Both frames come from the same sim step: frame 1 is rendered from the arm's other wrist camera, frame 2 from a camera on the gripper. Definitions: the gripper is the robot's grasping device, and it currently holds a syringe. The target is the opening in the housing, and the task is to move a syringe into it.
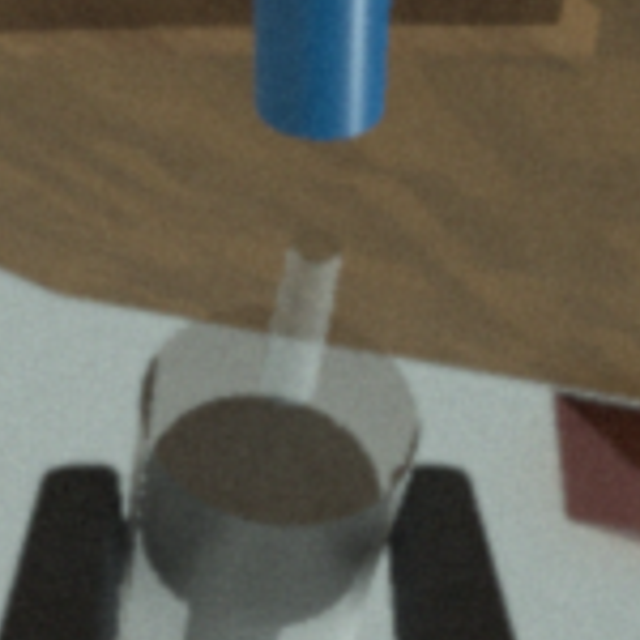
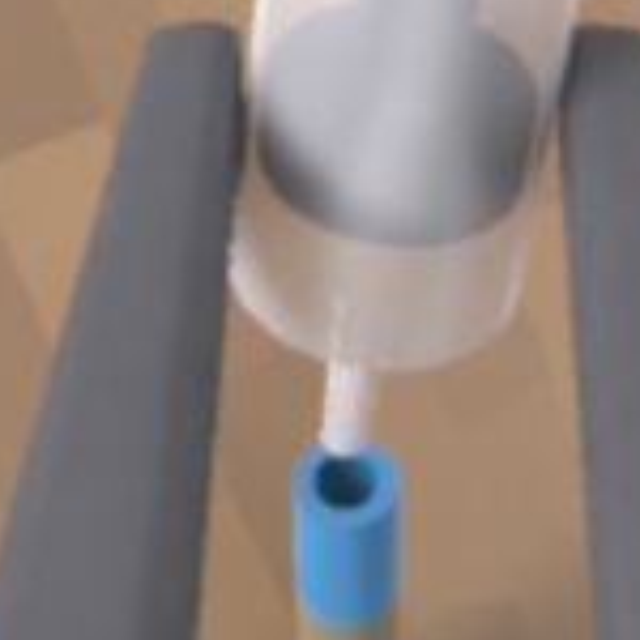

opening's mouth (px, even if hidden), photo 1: [319, 104]
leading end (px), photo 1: [316, 245]
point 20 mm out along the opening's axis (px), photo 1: [312, 341]
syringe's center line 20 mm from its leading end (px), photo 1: [276, 431]
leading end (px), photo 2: [344, 439]
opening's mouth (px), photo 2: [345, 480]
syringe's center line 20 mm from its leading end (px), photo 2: [378, 232]
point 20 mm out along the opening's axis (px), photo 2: [343, 312]
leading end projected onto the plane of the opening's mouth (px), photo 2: [345, 513]
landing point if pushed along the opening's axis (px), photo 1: [319, 129]
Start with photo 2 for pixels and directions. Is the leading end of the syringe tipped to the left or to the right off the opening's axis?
left
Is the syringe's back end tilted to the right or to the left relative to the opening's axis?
right
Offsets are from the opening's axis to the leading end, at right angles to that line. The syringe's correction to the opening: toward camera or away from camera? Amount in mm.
Away from camera, 2.9 mm.
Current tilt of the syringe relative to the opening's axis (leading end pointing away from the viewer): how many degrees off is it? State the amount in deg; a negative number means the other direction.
-8
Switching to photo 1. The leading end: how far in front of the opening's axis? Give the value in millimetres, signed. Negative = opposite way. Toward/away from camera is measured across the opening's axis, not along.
2.9
